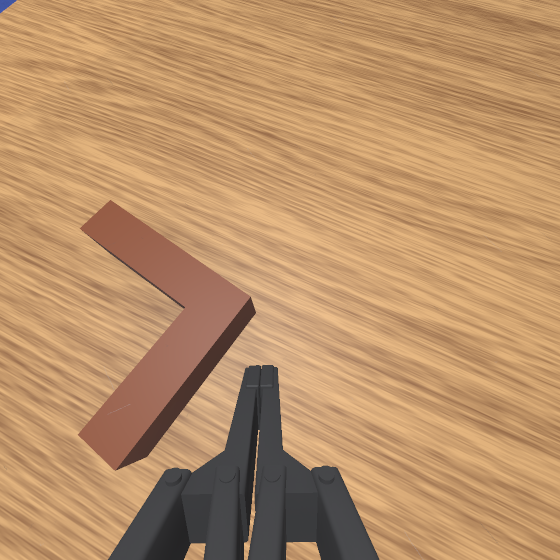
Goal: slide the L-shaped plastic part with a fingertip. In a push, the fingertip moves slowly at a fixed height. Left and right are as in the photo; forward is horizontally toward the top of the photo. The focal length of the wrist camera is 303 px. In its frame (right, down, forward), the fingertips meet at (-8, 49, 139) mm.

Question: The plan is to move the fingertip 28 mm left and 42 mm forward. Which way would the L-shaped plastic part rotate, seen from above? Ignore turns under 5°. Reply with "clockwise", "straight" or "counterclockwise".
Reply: counterclockwise

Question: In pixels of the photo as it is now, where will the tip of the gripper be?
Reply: (208, 298)
